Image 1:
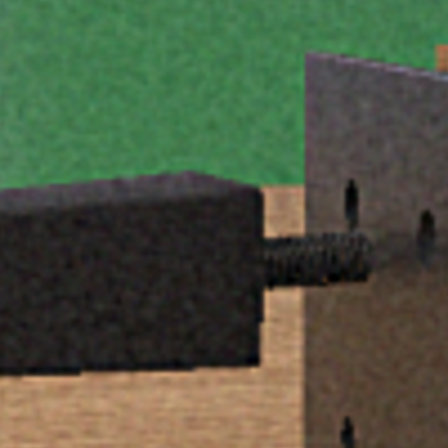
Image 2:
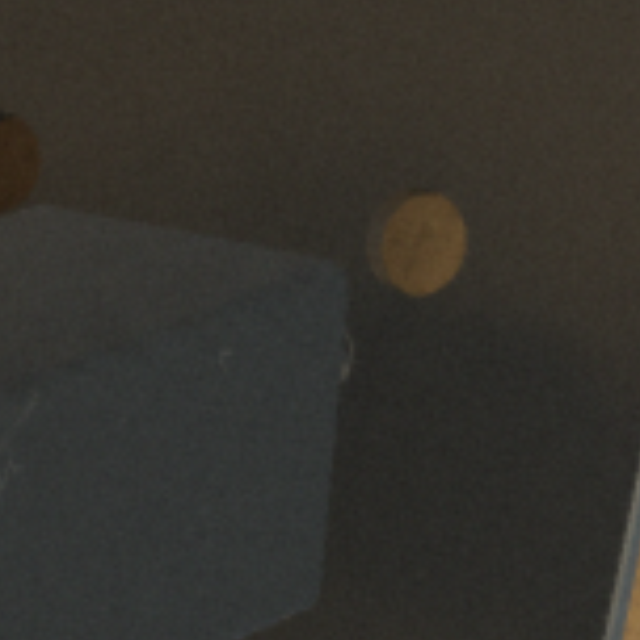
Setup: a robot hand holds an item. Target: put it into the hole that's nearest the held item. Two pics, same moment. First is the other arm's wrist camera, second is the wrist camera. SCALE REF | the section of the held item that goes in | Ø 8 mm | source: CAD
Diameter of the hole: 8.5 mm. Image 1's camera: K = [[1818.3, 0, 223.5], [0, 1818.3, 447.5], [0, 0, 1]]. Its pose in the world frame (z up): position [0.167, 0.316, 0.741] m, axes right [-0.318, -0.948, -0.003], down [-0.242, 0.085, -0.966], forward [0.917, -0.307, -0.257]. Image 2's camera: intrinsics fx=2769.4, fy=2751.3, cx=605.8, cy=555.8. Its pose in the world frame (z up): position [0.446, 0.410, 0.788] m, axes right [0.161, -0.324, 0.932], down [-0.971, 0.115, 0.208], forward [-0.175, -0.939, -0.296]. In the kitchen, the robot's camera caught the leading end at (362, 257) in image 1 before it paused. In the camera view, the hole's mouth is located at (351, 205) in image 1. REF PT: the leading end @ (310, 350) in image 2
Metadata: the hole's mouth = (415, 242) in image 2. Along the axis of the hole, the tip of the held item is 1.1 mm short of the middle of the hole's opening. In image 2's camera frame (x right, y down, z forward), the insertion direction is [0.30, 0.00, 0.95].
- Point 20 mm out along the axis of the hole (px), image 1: (225, 209)
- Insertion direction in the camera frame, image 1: [0.98, -0.05, 0.19]
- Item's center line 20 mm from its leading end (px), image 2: (192, 398)
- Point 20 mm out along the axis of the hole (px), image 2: (312, 211)
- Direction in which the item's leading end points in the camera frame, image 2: [0.33, -0.24, 0.91]
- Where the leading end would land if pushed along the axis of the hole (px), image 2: (316, 351)
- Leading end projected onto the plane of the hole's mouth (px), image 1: (369, 256)
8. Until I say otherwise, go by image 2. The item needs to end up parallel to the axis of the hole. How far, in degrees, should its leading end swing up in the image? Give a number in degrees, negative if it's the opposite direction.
-14
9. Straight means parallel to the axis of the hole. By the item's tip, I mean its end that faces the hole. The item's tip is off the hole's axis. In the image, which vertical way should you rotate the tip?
Down
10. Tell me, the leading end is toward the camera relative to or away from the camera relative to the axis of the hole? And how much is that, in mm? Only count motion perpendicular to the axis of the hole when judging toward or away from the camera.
6.1 mm away
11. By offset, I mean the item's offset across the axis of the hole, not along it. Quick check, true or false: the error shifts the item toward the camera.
False
